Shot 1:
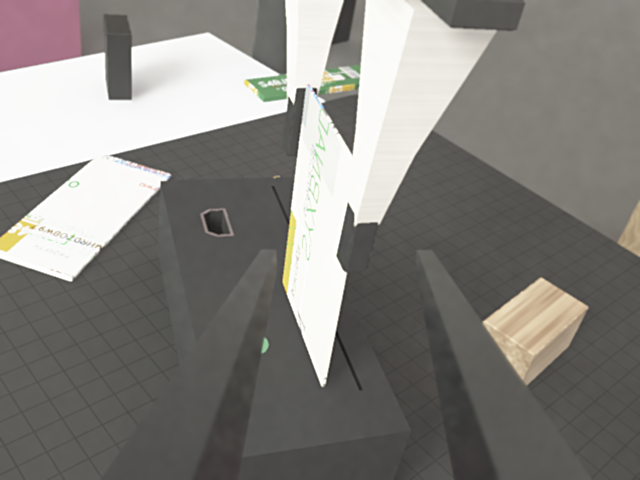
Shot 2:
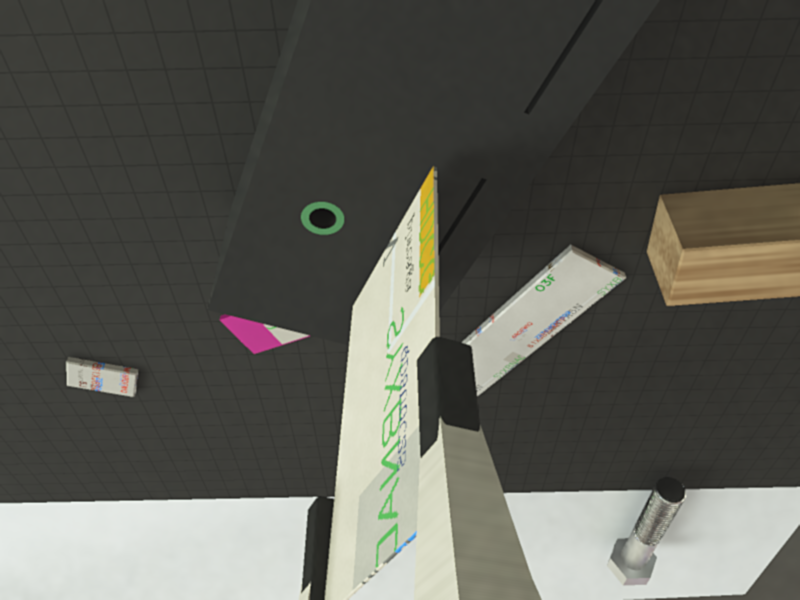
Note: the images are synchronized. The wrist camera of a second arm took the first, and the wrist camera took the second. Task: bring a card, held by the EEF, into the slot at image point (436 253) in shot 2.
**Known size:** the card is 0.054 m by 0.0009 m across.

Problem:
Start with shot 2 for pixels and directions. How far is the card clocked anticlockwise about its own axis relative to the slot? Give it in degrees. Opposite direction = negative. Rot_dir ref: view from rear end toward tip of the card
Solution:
0

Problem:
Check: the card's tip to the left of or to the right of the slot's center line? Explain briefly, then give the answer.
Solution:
Tip at (390, 243), slot at (436, 253)
Gap along the axis ≈ 3.0 mm
Pushed straight in, it lands at (390, 235)
Its miss has a component of 45.1 px to the left
Scale that way ≈ 3.74 px/mm
Offset = 45.1 / 3.74 = 12.1 mm
So: left

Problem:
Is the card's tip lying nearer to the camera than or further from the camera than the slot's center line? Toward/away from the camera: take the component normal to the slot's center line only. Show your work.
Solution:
Shot 2: tip at (390, 243), slot at (436, 253)
Shot 1: tip at (302, 330), slot at (337, 334)
Let g be the gap along the axis, d the offset away from shot 2's camera, and s the offset to the right in shot 2
s ≈ -12.1 mm
In shot 2 it looks -3.4 mm out along the axis: 0.69 g + 0.72 d + 0.03 s = -3.4
In shot 1 it looks -1.6 mm out along the axis: 0.73 g - 0.41 d + 0.55 s = -1.6
Solving: g = 3.0 mm, d = -7.1 mm
So: nearer

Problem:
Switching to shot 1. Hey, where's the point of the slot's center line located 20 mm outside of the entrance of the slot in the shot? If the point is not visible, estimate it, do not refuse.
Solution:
(346, 295)

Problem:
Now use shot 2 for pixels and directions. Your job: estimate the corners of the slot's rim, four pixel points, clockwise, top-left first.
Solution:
(480, 180), (485, 182), (400, 313), (396, 311)

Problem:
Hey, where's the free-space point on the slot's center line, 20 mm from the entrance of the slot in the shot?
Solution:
(440, 308)

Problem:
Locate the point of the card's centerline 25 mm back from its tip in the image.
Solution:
(387, 315)

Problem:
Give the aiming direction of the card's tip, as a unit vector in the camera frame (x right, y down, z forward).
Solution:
[0.03, -0.74, 0.67]

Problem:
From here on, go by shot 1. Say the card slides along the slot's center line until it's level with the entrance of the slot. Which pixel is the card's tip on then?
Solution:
(301, 336)
